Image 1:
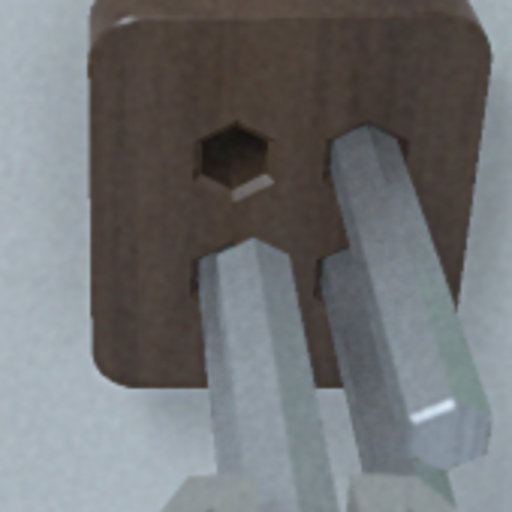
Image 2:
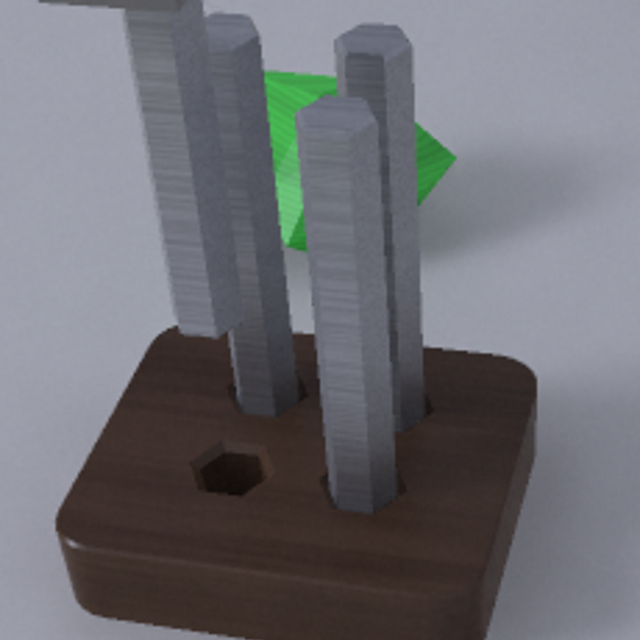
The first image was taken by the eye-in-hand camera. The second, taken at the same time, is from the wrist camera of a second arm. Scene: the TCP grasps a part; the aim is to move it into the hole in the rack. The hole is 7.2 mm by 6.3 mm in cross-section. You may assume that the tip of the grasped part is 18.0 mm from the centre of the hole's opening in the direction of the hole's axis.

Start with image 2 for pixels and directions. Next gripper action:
It's lined up and straight, so push it straight in.
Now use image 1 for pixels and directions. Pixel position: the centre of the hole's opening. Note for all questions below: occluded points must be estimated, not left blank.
(234, 162)
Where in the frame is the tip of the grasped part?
(251, 269)
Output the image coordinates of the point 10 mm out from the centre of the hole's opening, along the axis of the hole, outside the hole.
(243, 218)
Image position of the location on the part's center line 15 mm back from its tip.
(269, 380)
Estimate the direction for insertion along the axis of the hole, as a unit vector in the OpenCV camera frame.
[0.02, -0.50, 0.87]
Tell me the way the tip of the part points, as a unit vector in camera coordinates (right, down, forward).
[0.02, -0.50, 0.87]
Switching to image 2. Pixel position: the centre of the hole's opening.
(232, 467)
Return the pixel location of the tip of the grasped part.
(209, 319)
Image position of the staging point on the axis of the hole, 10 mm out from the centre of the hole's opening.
(219, 388)
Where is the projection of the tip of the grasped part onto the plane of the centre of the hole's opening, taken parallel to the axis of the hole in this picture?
(232, 467)
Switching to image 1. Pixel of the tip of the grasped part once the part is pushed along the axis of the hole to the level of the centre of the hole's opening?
(234, 162)
